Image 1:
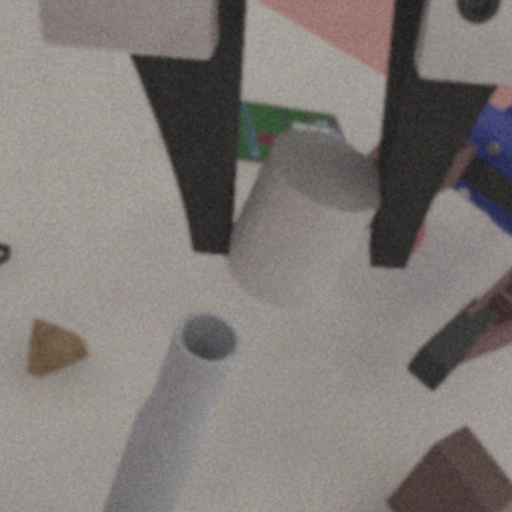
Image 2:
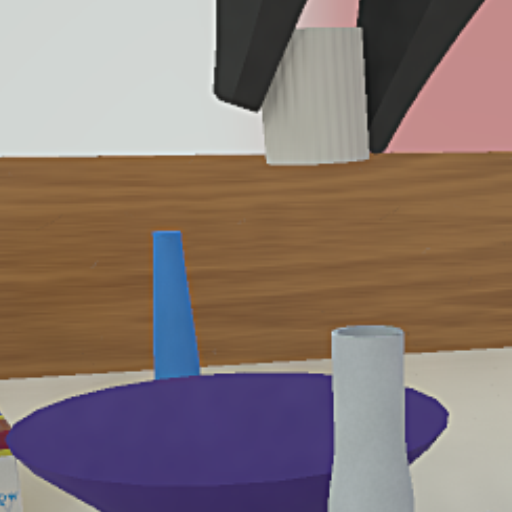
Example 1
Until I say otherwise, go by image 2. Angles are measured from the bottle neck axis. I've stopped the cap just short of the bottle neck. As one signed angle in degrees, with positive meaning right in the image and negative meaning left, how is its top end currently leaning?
-2°
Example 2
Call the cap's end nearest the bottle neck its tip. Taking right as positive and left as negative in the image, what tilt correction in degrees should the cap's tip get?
-2°
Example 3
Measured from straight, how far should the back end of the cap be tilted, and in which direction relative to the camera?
2°, away from the camera
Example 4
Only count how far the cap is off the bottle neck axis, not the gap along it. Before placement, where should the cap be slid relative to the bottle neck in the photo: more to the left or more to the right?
It should be slid more to the right.
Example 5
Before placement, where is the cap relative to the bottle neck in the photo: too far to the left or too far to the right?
It's too far to the left.
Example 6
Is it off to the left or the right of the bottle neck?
left
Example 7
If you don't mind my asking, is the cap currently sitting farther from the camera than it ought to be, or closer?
farther
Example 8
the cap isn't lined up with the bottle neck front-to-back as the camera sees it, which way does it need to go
forward, toward the camera
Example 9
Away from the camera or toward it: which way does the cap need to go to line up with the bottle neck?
toward
